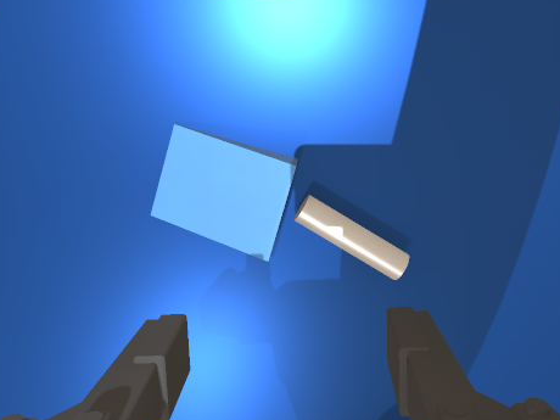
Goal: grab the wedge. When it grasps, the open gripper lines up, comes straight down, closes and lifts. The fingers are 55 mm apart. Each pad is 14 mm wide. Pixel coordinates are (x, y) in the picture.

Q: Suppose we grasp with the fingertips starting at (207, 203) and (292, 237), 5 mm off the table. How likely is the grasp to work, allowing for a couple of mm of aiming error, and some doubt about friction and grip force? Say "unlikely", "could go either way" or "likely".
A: unlikely
